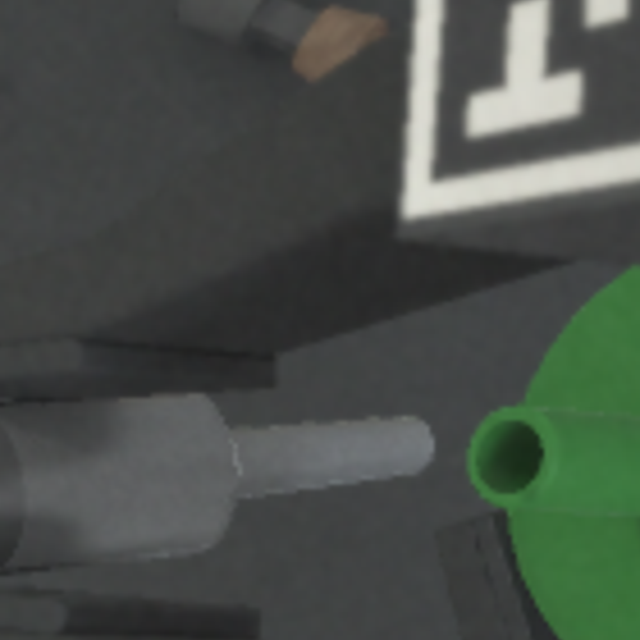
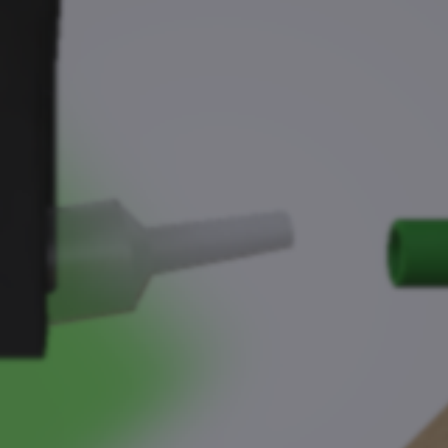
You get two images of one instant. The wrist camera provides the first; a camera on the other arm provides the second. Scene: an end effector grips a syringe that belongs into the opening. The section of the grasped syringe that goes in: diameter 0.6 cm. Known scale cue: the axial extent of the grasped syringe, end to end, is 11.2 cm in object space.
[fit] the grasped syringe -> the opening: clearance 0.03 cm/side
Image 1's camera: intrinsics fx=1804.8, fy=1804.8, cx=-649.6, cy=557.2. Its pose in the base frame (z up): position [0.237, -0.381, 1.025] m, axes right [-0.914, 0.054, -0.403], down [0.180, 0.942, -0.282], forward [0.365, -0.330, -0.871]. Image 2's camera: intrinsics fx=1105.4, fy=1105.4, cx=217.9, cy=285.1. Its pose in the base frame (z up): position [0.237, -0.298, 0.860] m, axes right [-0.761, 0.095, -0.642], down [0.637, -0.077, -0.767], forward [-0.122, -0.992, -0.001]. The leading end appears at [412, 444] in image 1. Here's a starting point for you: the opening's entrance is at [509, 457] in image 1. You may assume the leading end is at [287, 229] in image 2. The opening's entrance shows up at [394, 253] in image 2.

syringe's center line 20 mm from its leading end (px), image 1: [195, 468]
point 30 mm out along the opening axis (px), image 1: [227, 436]
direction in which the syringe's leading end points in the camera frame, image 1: [0.98, -0.11, 0.15]
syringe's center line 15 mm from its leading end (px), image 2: [172, 247]
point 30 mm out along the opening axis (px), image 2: [161, 252]
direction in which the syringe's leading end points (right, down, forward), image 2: [0.97, -0.16, 0.20]
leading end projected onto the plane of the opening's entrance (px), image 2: [395, 229]
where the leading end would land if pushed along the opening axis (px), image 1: [541, 454]
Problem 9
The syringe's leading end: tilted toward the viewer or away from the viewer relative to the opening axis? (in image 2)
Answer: away
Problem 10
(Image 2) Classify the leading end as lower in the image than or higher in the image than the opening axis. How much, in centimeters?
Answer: 0.3 cm higher
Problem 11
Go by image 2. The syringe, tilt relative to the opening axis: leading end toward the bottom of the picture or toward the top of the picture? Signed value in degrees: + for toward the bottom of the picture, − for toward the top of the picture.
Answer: -9
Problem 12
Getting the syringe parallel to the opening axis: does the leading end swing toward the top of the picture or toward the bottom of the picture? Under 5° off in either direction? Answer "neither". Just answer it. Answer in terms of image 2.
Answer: down
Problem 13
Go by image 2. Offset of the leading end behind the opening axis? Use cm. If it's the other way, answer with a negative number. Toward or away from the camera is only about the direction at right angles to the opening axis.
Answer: -0.1
